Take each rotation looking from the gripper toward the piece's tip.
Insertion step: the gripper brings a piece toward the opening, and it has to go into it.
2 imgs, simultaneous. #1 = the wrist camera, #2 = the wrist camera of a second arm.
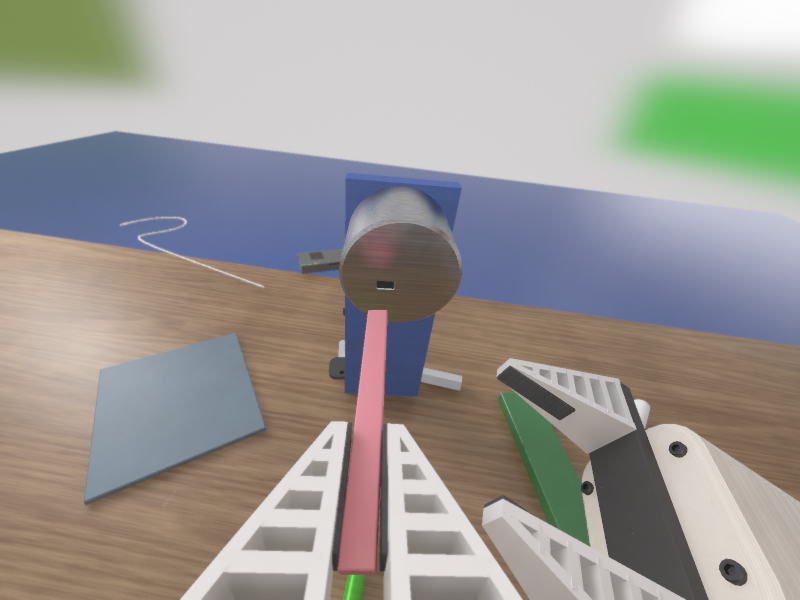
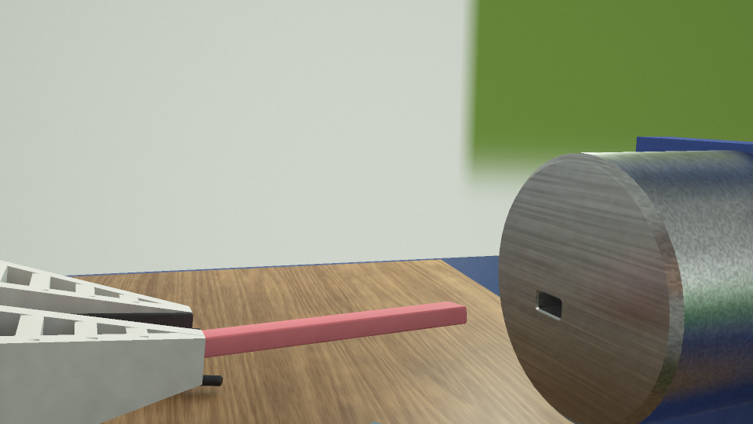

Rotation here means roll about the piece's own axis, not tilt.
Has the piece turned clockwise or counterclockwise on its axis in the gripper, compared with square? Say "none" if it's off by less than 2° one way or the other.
Counterclockwise

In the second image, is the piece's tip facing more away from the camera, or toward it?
Away
